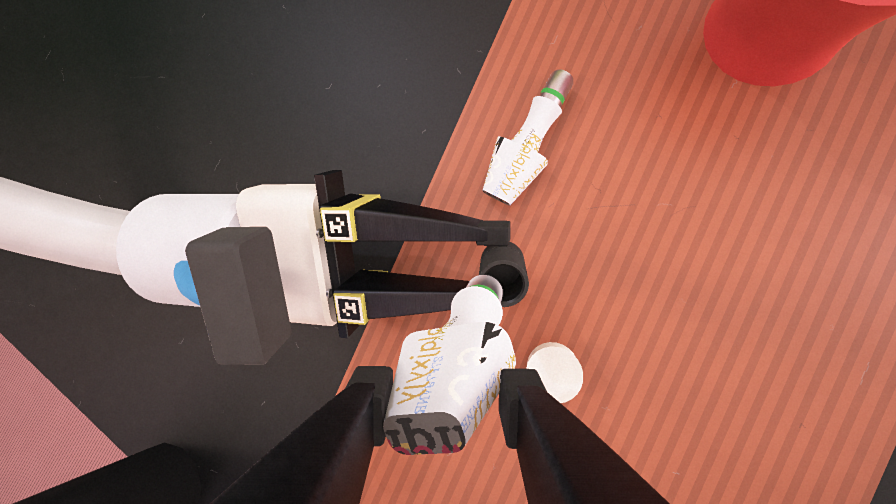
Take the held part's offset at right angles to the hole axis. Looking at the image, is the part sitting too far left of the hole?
Yes

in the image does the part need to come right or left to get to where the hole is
right

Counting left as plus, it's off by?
7 mm

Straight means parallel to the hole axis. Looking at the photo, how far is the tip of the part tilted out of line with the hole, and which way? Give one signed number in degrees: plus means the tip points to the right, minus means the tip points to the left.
8°

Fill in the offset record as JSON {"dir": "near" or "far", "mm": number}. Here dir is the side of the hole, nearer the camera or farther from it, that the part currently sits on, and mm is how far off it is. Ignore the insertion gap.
{"dir": "near", "mm": 1}

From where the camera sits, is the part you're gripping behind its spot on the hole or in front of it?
In front
